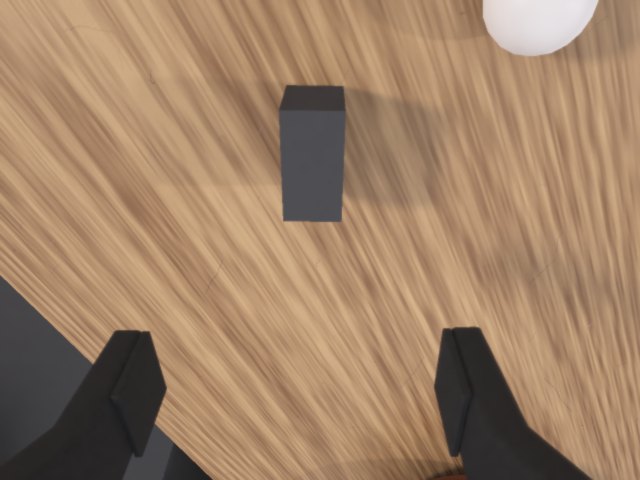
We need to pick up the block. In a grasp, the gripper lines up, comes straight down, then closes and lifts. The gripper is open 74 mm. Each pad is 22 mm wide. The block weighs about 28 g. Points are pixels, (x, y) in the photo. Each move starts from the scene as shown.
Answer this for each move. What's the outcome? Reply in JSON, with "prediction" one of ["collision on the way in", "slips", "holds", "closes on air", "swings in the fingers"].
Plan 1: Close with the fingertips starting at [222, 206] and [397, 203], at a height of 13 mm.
{"prediction": "holds"}
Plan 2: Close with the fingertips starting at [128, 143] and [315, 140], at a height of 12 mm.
{"prediction": "collision on the way in"}
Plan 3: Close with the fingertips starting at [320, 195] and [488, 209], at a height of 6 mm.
{"prediction": "collision on the way in"}
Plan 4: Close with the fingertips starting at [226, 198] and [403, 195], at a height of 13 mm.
{"prediction": "holds"}
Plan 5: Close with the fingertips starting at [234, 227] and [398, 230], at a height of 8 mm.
{"prediction": "closes on air"}
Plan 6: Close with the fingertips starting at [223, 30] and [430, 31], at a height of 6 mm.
{"prediction": "closes on air"}
